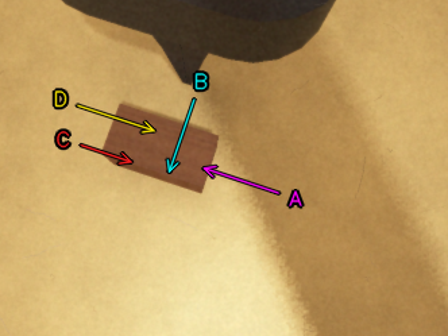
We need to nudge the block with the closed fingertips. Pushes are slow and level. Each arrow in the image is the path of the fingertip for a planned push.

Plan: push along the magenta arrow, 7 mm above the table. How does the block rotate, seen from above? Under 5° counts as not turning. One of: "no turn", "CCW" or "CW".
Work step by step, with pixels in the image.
The push goes from (278, 193) to (204, 168).
In the image, it goes mostly left.
The center of mass is at (162, 151).
The push's line passes through the center of mass.
Pushing left, through the center of mass, slides it with almost no turn.
Answer: no turn
